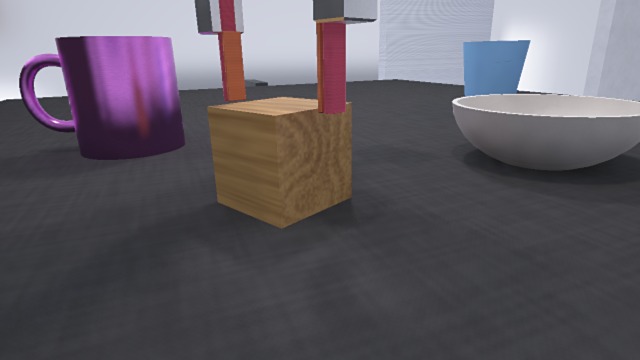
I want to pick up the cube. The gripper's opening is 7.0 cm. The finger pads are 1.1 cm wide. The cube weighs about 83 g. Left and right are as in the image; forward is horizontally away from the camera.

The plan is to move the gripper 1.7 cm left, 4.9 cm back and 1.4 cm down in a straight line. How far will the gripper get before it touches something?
About 2.4 cm
